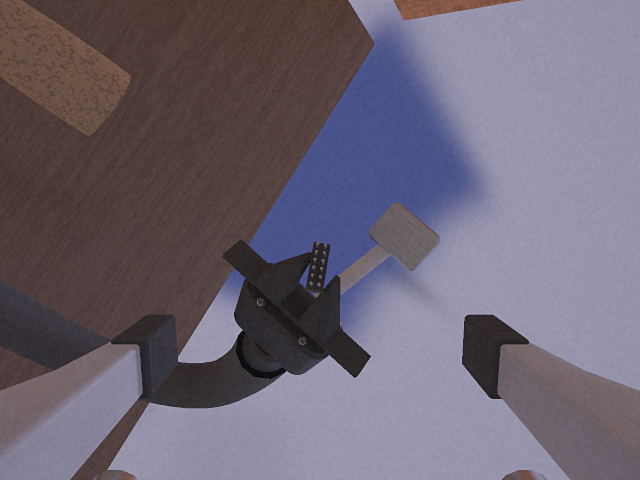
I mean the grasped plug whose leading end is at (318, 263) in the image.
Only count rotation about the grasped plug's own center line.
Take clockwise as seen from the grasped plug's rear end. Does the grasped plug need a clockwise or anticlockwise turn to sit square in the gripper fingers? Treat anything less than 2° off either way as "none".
Anticlockwise

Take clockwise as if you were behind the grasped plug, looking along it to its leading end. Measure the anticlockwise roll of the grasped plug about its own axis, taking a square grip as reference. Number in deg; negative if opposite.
-32

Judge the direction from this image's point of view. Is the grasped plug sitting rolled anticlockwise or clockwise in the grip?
Anticlockwise
